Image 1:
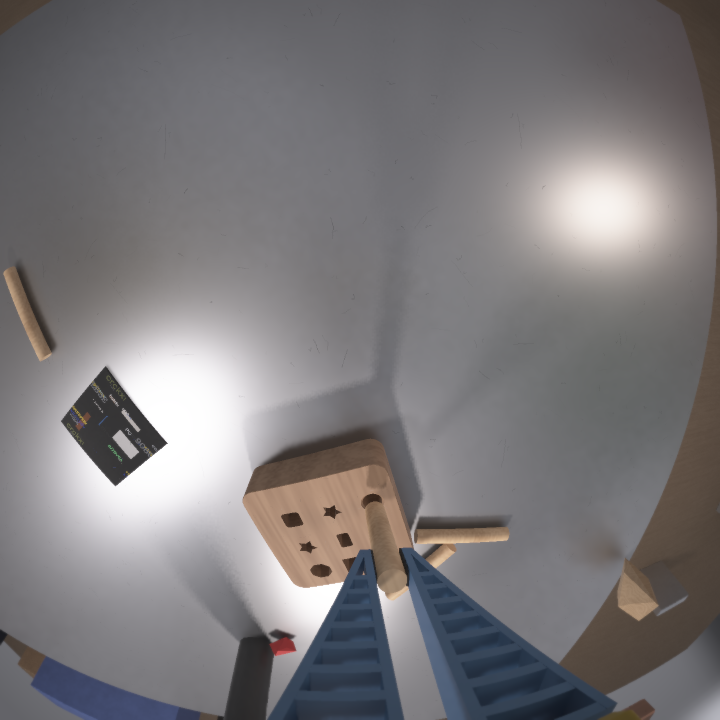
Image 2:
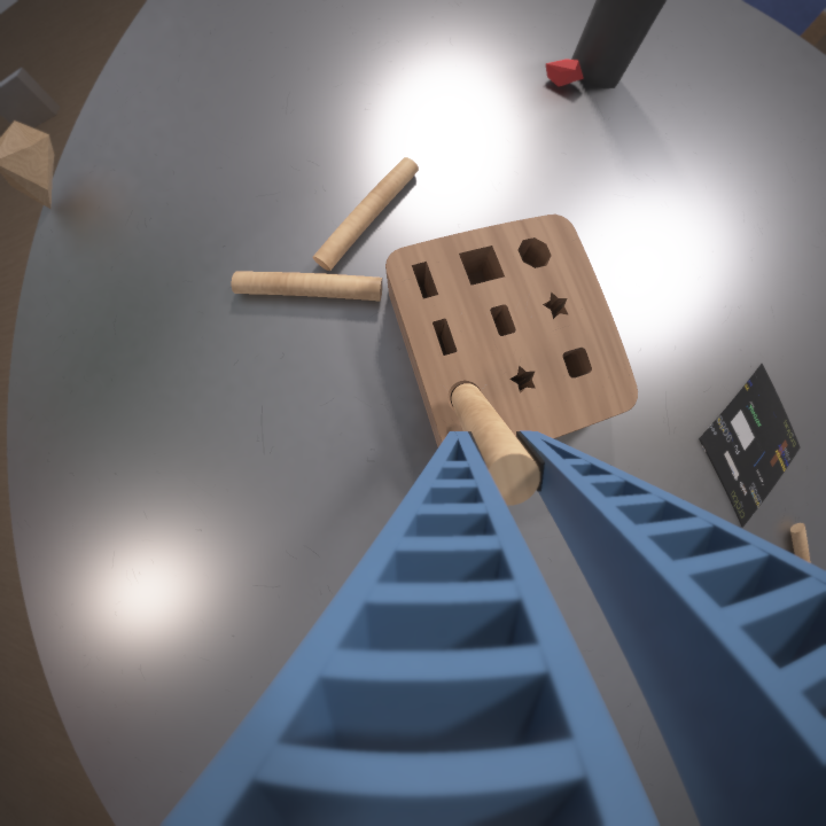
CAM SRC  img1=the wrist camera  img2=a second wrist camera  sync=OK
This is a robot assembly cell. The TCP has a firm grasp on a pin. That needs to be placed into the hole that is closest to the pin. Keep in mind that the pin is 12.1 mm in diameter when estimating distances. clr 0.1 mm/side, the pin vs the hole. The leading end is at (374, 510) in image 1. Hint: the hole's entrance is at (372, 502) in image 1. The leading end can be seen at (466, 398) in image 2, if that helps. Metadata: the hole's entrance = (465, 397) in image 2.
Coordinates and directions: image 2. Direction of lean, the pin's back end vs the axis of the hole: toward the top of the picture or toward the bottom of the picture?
down

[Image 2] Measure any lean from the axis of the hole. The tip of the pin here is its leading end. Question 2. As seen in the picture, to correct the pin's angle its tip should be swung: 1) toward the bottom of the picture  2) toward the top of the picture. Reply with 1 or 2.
1

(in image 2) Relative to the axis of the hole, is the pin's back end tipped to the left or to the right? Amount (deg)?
1° left

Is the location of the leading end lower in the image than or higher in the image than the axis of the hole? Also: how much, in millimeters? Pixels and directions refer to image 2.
1.3 mm lower

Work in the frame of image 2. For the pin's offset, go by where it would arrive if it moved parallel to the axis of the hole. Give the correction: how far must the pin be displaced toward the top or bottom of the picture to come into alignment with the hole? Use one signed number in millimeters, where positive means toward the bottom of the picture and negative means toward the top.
-1.3 mm
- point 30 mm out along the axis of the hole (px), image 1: (375, 535)
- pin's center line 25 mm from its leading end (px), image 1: (378, 527)
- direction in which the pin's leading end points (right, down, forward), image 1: [-0.05, 0.03, 1.00]
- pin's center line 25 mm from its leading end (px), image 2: (476, 414)
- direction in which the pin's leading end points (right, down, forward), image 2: [0.00, -0.25, 0.97]
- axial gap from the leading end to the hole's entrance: 9.6 mm
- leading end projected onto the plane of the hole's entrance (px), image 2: (463, 401)
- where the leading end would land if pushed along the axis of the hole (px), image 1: (373, 500)
